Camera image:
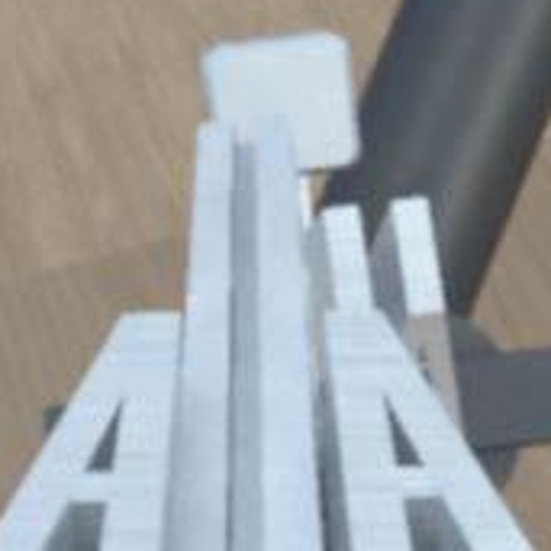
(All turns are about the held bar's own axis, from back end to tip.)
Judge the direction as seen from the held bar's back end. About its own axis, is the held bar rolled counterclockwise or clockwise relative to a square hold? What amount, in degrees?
9° counterclockwise

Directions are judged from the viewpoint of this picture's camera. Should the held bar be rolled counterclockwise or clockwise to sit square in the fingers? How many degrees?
9° clockwise
